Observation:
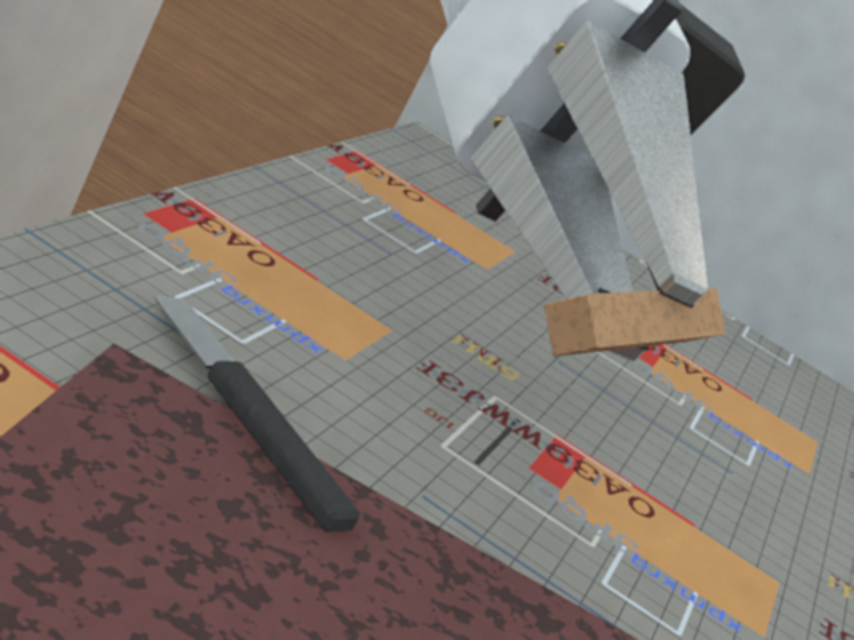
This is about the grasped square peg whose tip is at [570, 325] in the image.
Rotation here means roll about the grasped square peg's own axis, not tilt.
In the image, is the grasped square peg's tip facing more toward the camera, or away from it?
toward
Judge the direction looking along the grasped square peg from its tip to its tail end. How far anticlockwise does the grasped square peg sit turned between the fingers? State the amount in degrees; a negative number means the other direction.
-29
